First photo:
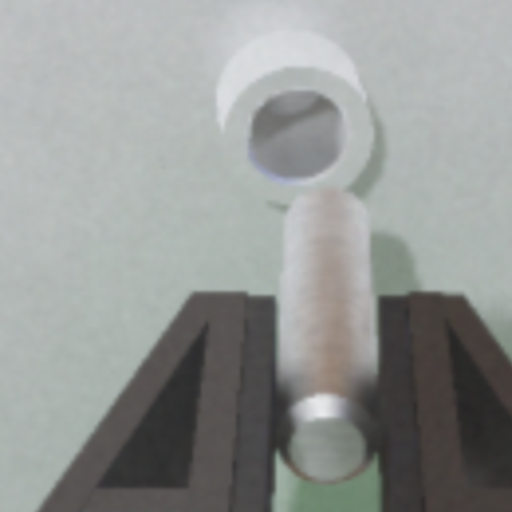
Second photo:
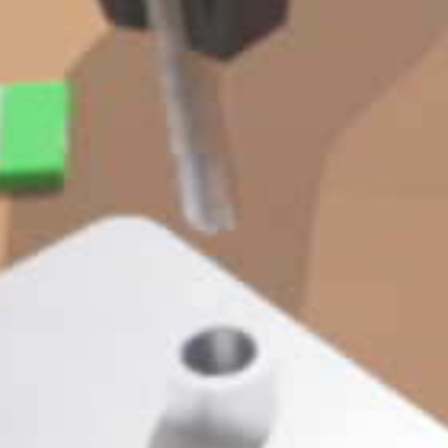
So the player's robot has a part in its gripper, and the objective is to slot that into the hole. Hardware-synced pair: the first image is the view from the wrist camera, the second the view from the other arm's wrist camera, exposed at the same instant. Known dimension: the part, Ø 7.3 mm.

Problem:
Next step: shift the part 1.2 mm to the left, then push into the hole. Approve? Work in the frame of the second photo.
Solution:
No. Swing the part's rear end 5 degrees to the right and 4 degrees nearer to the camera, pivoting on its leading end. Then make that move, and slide it straight in.
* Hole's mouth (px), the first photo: (298, 136)
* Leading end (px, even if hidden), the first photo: (327, 220)
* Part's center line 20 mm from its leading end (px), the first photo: (327, 336)
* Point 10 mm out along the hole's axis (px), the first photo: (309, 180)
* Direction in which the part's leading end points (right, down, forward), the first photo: [0.01, -0.42, 0.91]
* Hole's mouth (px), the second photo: (218, 351)
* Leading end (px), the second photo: (217, 219)
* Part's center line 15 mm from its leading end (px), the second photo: (198, 114)
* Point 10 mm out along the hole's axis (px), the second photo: (213, 289)
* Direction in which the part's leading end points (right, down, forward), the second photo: [0.11, 0.84, 0.53]
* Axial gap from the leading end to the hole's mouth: 20.5 mm
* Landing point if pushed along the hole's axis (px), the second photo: (227, 348)
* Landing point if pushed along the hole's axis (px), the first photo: (303, 126)
